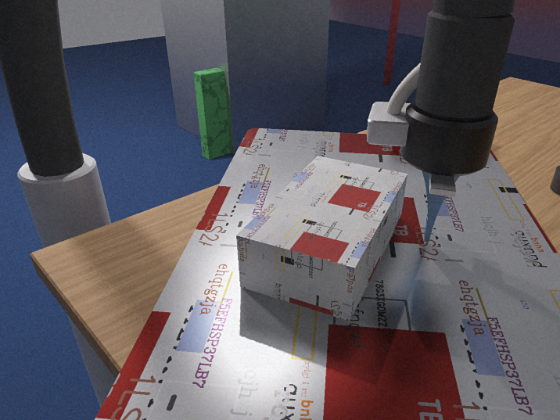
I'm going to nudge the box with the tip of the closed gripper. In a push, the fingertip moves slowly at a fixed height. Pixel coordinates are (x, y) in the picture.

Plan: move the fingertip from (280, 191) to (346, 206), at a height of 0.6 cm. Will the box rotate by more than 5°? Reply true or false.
true
